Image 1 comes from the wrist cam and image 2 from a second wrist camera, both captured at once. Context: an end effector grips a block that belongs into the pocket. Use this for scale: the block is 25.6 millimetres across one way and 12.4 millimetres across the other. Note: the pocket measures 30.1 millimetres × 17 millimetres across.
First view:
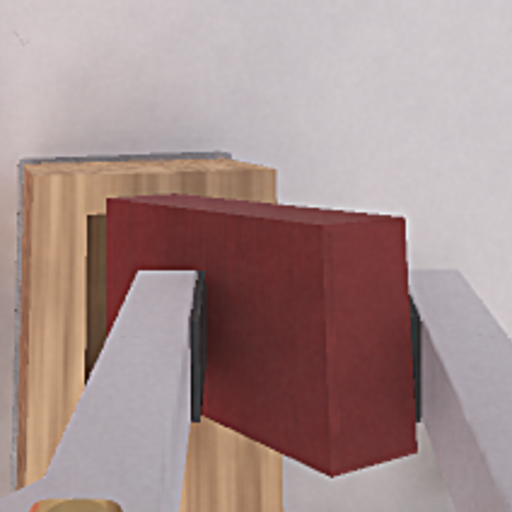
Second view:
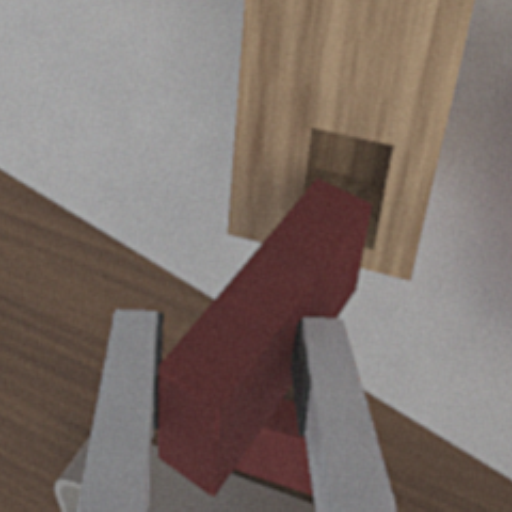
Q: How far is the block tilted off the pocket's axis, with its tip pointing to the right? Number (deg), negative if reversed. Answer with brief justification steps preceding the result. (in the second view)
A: Tip at (339,232)
50 mm back along its center line: (205,409)
If it were straight, that would be at (292,445)
The difference has a component of 94.0 px to the left
At about 6.04 px/mm, that's 94.0 / 6.04 = 15.6 mm
Its back end leans asin(15.6 / 50) = 18° that way, so its tip points to the right
=> 18
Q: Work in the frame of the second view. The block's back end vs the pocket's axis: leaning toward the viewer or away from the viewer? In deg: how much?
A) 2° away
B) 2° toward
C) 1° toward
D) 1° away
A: A
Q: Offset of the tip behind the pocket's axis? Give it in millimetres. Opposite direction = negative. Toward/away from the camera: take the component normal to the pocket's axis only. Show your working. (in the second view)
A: The second view: tip at (339,232), pocket at (343,190)
The first view: tip at (139,277), pocket at (136,305)
Let g be the gap along the axis, d the offset away from the second view's camera, and s the offset to the right in the second view
s ≈ 0.9 mm
In the second view it looks 8.7 mm out along the axis: 0.67 g + 0.74 d = 8.7
In the first view it looks -3.1 mm out along the axis: 0.25 g - 0.74 d - 0.62 s = -3.1
Solving: g = 6.7 mm, d = 5.7 mm
=> 5.7
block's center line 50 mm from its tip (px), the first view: (339,331)
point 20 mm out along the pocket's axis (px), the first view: (158,334)
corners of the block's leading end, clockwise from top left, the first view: (108,202), (168,198), (169,351), (108,362)
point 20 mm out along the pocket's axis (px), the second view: (328,258)
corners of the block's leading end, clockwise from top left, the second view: (321,179), (370,202), (355,283), (311,259)
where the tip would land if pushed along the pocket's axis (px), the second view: (343,210)
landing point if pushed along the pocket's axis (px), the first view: (133,270)
